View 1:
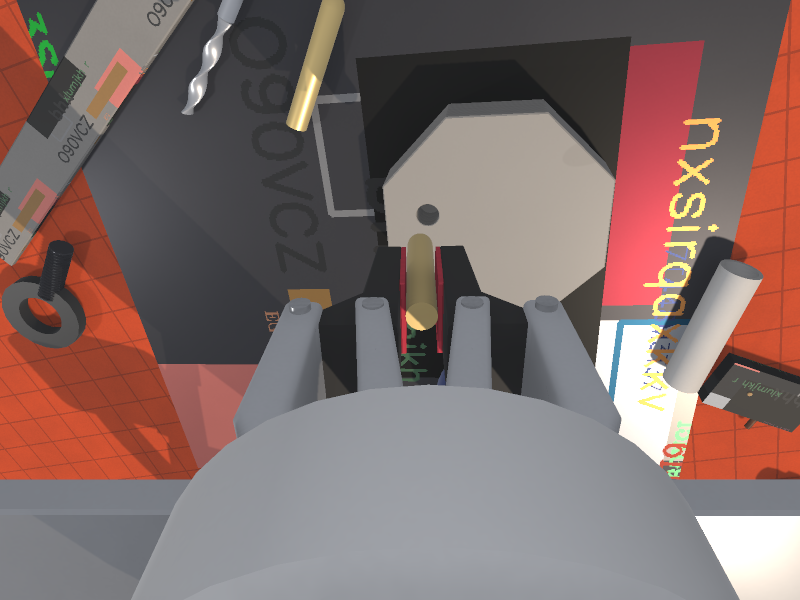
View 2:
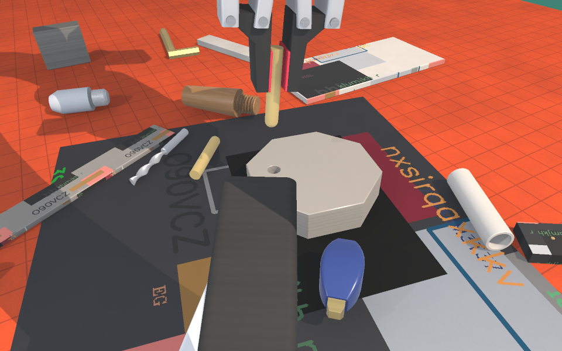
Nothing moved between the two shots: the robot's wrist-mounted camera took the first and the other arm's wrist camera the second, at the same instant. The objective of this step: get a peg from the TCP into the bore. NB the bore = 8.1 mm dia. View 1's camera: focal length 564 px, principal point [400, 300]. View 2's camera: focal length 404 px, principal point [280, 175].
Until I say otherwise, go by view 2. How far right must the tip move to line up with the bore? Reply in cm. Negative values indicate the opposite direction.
0.05
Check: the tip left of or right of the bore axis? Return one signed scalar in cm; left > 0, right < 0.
0.05
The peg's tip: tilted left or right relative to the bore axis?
left
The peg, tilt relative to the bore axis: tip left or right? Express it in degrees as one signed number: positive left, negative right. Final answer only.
6
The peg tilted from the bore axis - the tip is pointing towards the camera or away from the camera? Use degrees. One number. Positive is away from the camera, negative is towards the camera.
-4
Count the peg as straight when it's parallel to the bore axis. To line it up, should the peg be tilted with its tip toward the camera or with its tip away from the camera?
Tilt it 4° with its tip away from the camera.
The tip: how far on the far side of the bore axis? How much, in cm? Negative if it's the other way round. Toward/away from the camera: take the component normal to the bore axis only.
0.35
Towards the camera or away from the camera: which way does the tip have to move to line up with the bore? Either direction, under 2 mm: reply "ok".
towards
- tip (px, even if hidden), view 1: [419, 241]
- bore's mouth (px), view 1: [427, 215]
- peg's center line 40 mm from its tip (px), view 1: [421, 304]
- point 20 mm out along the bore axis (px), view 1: [422, 239]
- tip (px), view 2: [271, 126]
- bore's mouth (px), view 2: [273, 169]
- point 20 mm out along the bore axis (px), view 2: [272, 142]
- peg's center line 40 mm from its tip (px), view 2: [275, 58]
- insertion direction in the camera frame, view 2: [0.02, 0.79, 0.62]
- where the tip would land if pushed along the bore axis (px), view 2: [272, 166]
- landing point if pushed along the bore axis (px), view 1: [428, 205]
